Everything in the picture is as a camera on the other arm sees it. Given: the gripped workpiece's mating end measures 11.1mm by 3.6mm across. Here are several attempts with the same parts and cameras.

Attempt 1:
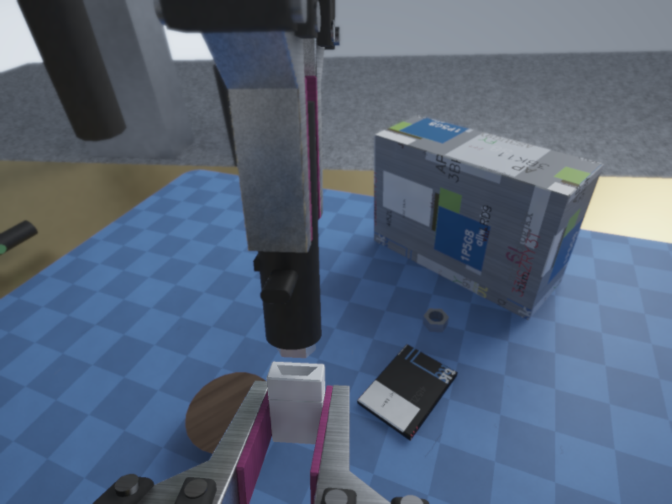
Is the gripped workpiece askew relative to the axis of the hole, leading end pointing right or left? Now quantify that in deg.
0 deg
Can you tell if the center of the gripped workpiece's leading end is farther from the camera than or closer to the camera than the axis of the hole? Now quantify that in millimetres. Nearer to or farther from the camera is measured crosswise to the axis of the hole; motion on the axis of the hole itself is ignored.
0 mm
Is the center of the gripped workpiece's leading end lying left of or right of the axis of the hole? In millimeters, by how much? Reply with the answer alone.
0 mm
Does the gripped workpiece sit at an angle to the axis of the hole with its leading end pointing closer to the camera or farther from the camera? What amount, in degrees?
0 deg

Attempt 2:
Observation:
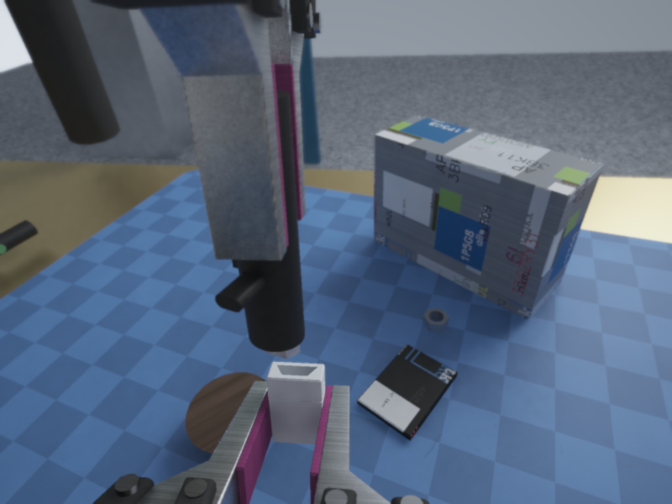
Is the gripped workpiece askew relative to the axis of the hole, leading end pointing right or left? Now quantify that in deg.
1 deg right
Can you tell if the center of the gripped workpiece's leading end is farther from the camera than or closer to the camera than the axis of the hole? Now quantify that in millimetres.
2 mm closer
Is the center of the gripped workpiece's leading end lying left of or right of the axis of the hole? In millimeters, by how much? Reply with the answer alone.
4 mm left
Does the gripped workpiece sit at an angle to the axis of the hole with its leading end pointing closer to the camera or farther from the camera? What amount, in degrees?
6 deg farther
